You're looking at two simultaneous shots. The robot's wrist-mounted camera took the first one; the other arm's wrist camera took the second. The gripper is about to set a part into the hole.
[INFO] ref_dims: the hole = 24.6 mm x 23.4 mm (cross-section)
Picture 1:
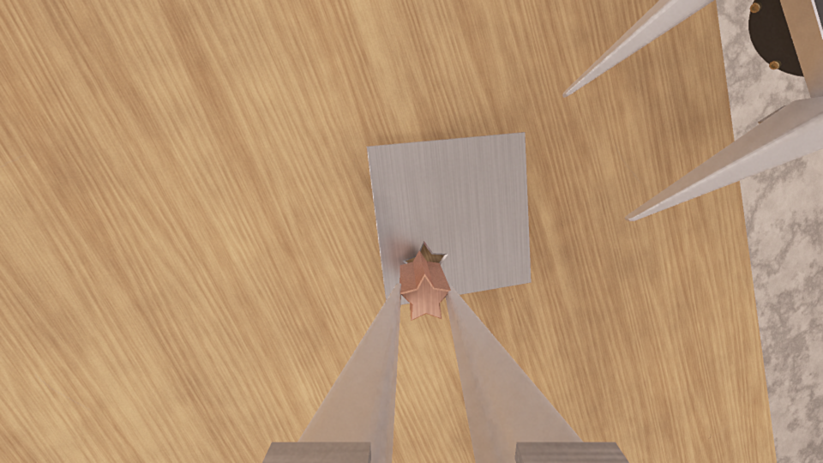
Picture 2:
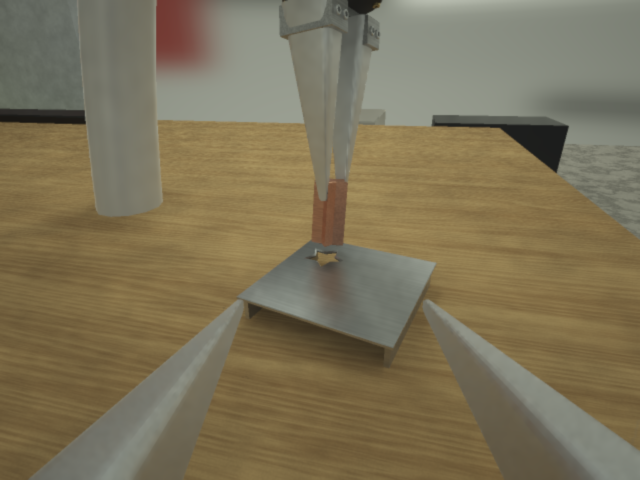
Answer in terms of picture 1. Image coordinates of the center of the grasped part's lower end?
(420, 270)
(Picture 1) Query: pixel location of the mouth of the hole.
(426, 264)
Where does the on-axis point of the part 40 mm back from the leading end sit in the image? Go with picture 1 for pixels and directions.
(425, 296)
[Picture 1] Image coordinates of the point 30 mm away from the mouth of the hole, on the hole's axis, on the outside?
(439, 279)
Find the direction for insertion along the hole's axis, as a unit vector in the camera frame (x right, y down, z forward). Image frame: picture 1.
[-0.18, -0.16, 0.97]
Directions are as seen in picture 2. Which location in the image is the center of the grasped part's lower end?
(328, 242)
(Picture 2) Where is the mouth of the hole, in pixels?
(324, 256)
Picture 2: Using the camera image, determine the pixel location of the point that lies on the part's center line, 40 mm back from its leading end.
(331, 186)
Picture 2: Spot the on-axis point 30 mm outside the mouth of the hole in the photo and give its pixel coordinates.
(324, 216)
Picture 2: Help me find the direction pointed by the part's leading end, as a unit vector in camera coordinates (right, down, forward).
[-0.06, 0.95, 0.29]
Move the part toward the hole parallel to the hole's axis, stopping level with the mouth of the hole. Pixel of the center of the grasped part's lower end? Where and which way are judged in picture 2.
(328, 253)
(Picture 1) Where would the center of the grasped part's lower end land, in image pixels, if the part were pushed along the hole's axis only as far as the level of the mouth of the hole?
(417, 266)
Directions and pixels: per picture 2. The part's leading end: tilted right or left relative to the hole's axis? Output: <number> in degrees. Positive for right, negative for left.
-4
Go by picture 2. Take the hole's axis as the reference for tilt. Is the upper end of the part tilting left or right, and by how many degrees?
Right, 4 degrees
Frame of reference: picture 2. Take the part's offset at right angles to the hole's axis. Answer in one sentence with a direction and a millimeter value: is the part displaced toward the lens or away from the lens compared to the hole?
It is displaced 5.1 mm away from the lens.
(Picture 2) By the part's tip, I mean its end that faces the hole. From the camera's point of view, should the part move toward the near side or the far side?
Toward the near side.
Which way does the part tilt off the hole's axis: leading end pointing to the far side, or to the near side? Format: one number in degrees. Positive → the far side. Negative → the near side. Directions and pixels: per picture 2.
-8
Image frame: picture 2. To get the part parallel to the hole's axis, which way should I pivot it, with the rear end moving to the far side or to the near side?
Near side
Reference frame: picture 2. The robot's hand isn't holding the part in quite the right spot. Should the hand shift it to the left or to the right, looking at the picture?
It should shift it to the left.
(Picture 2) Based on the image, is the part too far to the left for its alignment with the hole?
No
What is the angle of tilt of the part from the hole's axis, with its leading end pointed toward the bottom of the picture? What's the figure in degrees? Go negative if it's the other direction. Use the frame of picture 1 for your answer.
-1
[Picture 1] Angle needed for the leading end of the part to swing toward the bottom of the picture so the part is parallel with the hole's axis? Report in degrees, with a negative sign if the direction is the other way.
1
